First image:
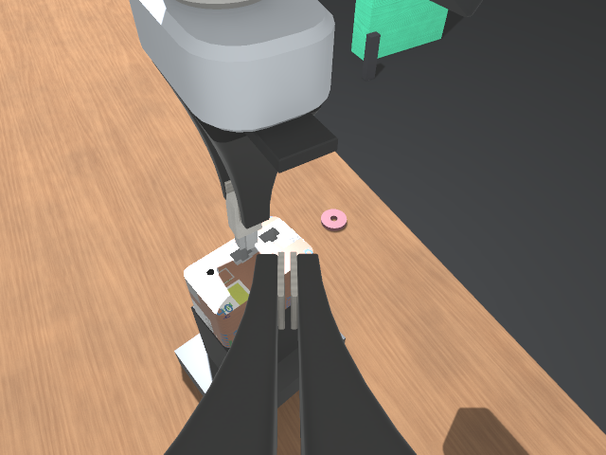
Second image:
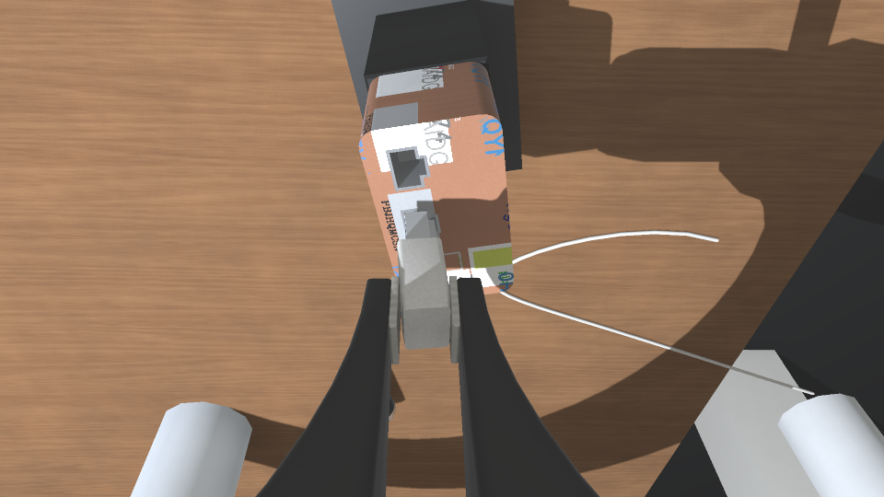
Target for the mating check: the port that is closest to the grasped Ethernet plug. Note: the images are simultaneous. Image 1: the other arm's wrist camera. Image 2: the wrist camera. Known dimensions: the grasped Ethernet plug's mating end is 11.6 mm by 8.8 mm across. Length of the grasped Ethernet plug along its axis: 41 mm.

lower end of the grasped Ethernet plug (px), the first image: (246, 242)
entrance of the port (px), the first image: (240, 253)
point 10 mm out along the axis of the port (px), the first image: (239, 242)
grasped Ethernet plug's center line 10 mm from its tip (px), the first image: (245, 232)
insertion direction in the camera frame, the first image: [-0.01, 0.65, 0.76]
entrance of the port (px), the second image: (418, 226)
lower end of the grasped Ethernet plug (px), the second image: (416, 226)
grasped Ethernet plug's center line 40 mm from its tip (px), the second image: (426, 326)
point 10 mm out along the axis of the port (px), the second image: (418, 246)
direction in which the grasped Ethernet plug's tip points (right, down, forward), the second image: [-0.10, -0.64, 0.76]
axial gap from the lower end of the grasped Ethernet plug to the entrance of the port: 6.3 mm
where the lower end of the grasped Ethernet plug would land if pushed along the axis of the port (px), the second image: (416, 214)
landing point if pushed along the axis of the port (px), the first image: (247, 249)
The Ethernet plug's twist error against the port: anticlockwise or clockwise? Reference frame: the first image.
The twist error is clockwise.
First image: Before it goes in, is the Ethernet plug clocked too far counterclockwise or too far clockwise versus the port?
clockwise
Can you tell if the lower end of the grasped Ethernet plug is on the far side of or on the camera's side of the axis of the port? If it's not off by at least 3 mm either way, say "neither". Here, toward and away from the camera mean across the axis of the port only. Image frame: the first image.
neither
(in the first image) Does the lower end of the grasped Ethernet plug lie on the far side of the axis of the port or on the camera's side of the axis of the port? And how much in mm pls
far side, 2.3 mm
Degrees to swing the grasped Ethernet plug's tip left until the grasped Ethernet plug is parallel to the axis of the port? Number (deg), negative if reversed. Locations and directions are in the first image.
-1.9
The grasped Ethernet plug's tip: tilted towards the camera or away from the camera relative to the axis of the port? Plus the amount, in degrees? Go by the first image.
away, 3.6°
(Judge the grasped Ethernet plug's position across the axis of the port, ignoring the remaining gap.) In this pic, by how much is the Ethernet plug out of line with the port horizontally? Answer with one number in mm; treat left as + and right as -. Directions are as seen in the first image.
-4.2 mm
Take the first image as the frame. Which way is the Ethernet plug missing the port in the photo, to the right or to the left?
It's missing it to the right.
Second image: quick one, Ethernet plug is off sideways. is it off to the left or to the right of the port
to the left
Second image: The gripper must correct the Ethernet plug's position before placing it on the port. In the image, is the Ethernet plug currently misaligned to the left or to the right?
To the left
